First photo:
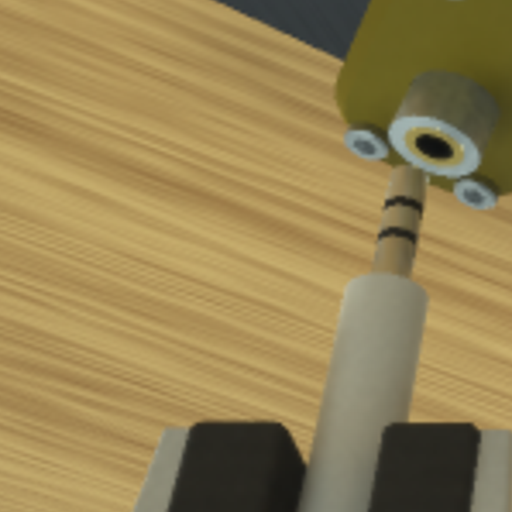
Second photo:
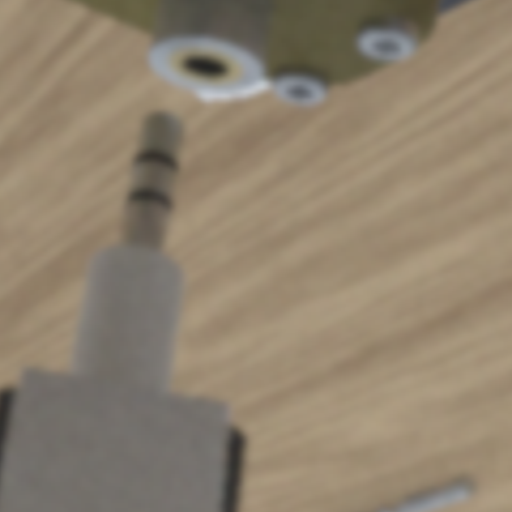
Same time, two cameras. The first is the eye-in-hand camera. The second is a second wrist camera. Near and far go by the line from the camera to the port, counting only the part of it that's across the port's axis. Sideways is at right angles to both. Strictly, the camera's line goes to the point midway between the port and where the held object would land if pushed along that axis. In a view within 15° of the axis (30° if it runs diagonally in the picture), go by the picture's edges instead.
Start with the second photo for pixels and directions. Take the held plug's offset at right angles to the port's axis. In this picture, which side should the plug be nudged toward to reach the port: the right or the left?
It should be nudged toward the right.

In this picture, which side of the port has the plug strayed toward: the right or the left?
It has strayed toward the left.

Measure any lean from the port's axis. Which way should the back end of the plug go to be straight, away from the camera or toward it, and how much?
Away from the camera, 12 degrees.

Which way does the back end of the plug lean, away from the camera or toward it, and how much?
Toward the camera, 12 degrees.

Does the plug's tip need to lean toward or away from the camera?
It needs to lean toward the camera.
